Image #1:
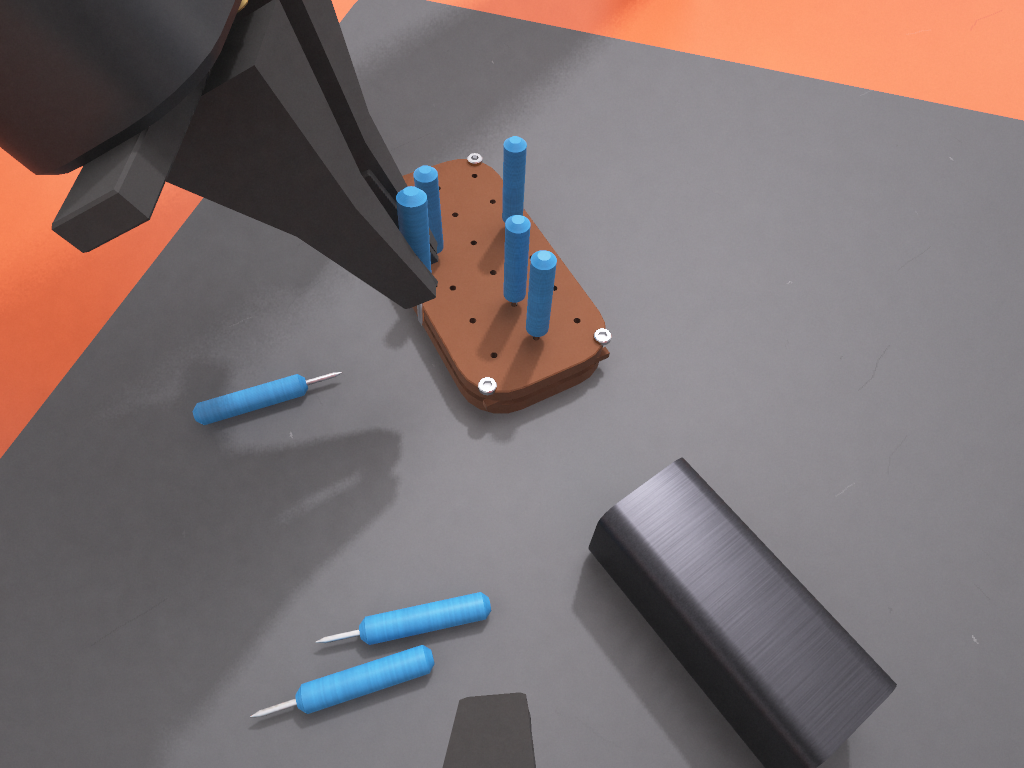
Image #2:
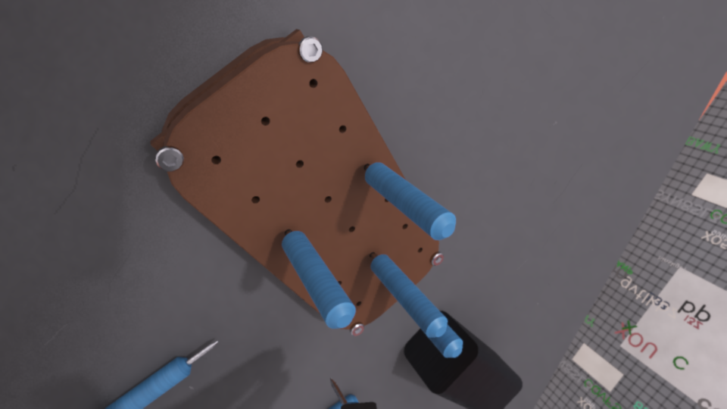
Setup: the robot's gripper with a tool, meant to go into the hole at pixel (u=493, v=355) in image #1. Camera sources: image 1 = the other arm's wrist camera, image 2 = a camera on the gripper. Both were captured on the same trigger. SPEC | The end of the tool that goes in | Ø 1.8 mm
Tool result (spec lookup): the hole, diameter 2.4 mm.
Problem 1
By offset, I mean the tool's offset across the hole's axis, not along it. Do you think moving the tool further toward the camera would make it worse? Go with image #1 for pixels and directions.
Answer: Yes
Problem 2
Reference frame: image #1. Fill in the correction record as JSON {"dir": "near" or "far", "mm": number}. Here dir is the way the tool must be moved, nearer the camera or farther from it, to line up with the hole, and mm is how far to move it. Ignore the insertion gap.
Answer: {"dir": "far", "mm": 1.9}
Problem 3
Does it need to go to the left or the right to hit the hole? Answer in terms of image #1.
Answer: right
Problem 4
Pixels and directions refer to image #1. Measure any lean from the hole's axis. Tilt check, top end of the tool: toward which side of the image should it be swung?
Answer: Left
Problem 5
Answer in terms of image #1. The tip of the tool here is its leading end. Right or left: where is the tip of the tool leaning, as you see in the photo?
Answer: left
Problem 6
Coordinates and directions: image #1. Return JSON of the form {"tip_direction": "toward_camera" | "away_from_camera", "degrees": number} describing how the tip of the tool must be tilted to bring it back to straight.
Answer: {"tip_direction": "away_from_camera", "degrees": 5}
